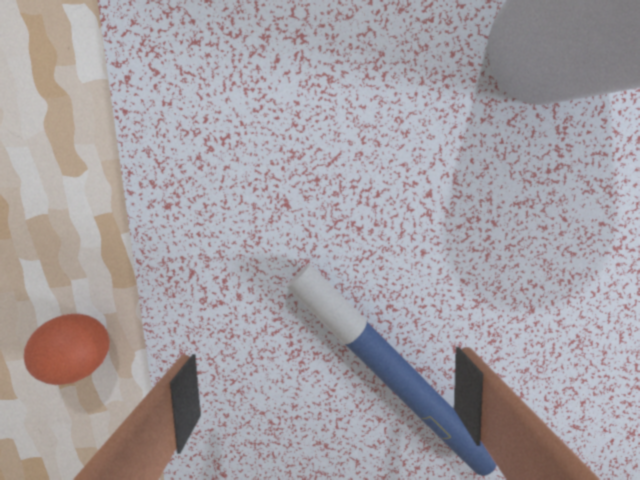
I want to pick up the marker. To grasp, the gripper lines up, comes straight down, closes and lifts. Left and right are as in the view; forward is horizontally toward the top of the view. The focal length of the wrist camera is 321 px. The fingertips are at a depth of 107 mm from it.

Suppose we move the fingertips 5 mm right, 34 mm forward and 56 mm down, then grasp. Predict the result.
A finger catches its edge, and pushes it aside.

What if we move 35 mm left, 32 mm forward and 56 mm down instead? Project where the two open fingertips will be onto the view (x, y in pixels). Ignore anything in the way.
[165, 258] and [338, 253]

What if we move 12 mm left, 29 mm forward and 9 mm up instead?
[139, 309] and [431, 301]

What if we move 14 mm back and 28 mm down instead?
[225, 376] and [424, 370]

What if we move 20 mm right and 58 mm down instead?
[280, 318] and [446, 314]

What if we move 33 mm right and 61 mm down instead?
[306, 317] and [469, 312]

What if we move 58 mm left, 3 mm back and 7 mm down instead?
[43, 380] and [281, 373]
